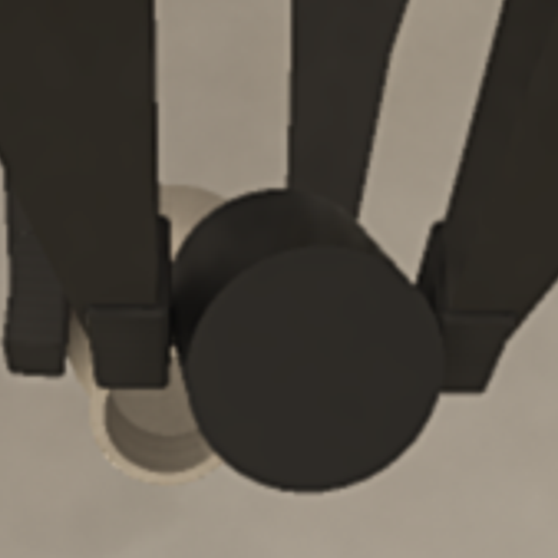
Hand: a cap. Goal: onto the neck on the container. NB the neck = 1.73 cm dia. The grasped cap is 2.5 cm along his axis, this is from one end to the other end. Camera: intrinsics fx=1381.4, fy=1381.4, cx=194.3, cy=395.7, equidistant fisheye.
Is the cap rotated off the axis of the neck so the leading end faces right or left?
Left

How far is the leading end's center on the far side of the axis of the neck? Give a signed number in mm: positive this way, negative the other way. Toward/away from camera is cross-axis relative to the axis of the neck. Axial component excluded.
-14.2

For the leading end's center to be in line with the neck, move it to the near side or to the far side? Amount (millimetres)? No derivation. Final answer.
14.2 mm to the far side

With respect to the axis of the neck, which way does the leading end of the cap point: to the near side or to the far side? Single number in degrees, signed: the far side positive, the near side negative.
-1

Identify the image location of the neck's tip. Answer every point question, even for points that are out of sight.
(166, 415)

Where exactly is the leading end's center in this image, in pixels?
(275, 296)

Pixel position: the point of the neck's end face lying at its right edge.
(243, 412)

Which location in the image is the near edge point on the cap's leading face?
(272, 188)

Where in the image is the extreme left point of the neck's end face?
(90, 419)

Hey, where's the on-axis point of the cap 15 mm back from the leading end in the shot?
(299, 340)

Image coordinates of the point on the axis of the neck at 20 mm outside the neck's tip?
(161, 488)

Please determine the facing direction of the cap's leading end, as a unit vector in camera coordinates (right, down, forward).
[-0.10, -0.35, 0.93]

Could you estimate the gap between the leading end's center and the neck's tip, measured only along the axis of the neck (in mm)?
2.7

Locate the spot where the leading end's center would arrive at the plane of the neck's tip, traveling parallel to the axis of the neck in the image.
(274, 289)

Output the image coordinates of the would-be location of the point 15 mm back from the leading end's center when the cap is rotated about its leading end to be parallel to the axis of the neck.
(283, 338)
